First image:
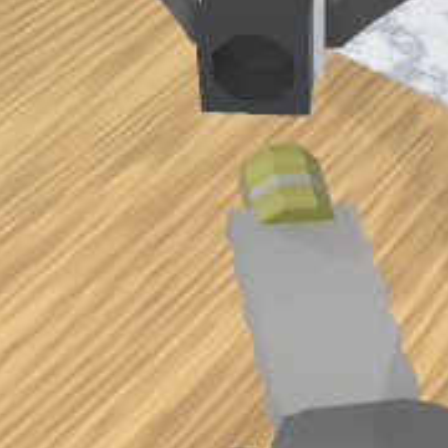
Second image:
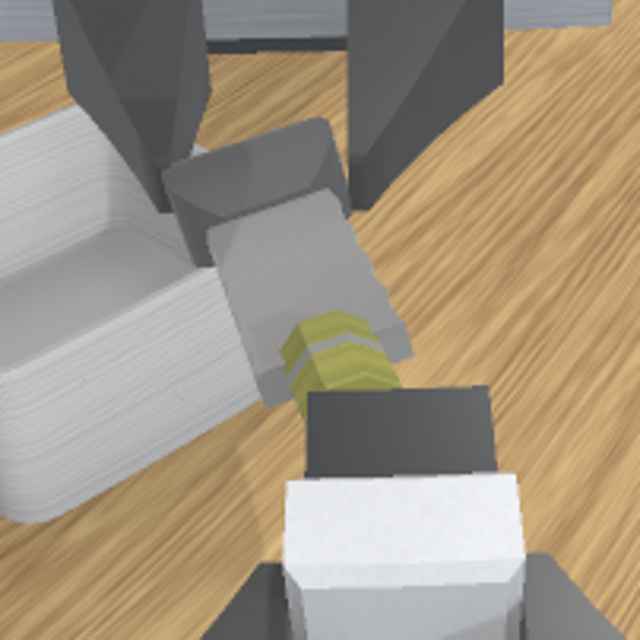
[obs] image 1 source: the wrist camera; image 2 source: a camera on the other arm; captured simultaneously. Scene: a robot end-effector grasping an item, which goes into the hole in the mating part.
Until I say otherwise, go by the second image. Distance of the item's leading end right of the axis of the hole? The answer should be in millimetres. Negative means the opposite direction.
-4.5

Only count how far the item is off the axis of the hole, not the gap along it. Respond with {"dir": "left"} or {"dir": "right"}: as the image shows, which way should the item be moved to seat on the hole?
{"dir": "right"}

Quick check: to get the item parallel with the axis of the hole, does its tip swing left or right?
left

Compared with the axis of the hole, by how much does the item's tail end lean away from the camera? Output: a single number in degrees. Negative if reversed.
9

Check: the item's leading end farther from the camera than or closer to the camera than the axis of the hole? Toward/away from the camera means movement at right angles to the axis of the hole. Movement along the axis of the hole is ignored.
farther

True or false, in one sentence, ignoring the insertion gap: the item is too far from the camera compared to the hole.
True, it is too far from the camera.
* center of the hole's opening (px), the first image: (253, 69)
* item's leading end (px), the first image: (277, 168)
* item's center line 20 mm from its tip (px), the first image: (305, 270)
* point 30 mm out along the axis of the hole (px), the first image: (229, 192)
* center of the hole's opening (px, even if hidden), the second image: (400, 445)
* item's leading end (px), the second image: (358, 417)
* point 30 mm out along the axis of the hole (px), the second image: (394, 254)
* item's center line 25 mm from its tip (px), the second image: (305, 300)
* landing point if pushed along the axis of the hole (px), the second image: (358, 502)
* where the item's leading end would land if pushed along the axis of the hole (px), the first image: (284, 120)
